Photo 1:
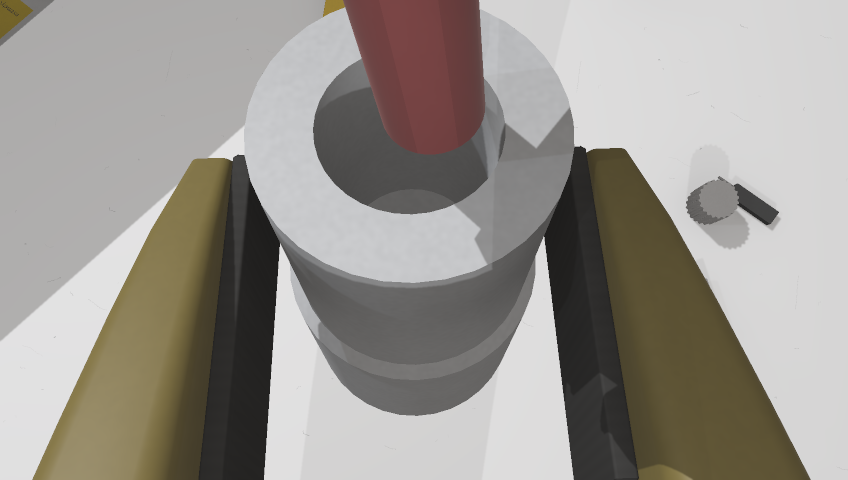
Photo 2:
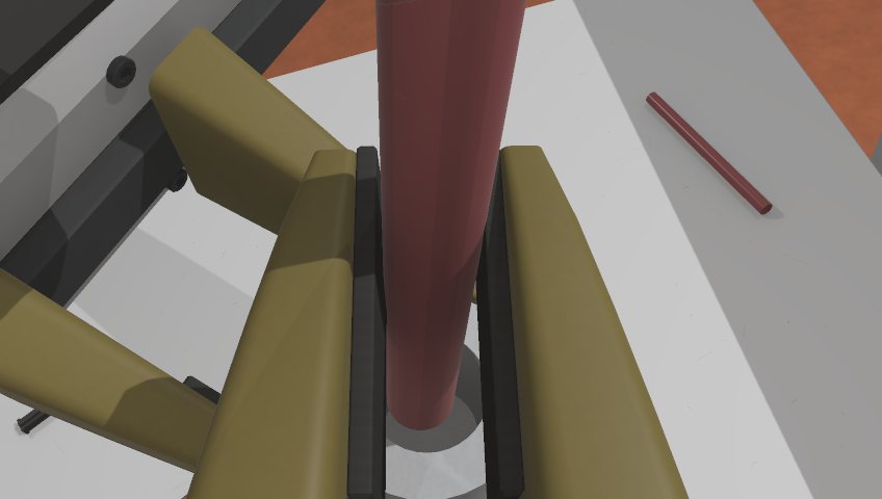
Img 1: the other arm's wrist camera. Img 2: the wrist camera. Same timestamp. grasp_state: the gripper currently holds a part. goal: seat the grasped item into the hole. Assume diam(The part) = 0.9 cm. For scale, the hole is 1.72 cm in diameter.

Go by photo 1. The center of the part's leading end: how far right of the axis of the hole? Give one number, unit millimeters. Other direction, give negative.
2
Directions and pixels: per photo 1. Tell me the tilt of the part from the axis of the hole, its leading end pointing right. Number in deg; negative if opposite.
7
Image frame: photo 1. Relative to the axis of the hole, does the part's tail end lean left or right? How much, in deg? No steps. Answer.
7° left
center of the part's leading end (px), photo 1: [432, 107]
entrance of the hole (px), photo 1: [409, 126]
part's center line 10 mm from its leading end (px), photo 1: [418, 34]
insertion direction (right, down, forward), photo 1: [0.00, 0.38, 0.93]
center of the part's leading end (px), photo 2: [420, 397]
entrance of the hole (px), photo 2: [427, 390]
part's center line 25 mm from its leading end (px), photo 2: [426, 312]
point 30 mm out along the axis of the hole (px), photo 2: [423, 312]
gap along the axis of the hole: 3 mm
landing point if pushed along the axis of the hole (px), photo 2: [420, 403]
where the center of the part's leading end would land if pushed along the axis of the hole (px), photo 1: [432, 124]
